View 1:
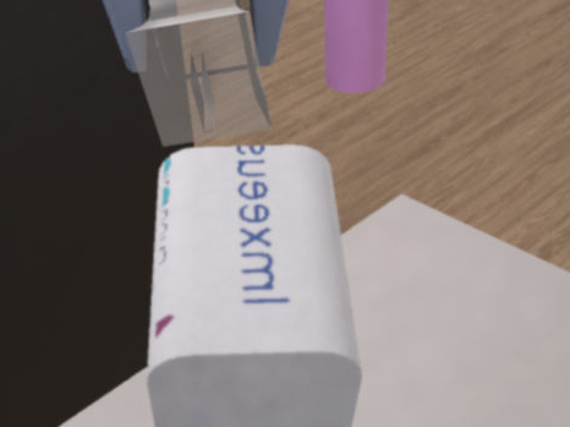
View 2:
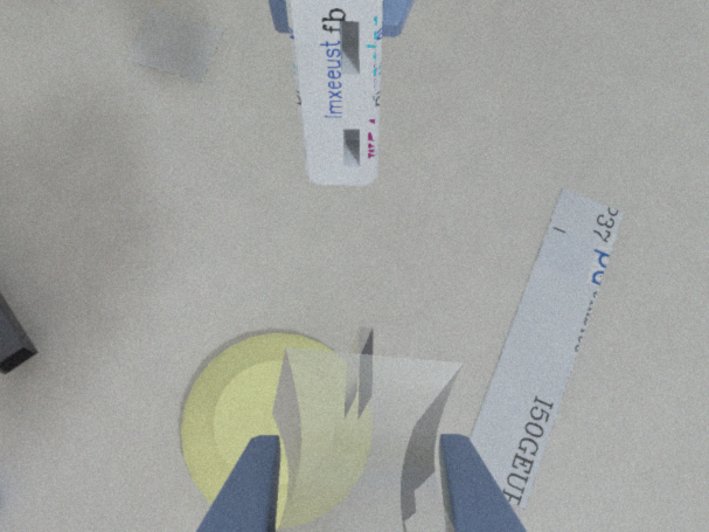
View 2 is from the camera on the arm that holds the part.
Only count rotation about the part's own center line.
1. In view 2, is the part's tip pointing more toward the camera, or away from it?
Away
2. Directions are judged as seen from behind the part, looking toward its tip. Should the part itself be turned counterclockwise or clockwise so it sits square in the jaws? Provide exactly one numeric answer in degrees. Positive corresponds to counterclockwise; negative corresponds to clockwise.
+10
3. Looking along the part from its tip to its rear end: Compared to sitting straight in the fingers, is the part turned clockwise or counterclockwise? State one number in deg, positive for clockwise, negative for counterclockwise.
-10
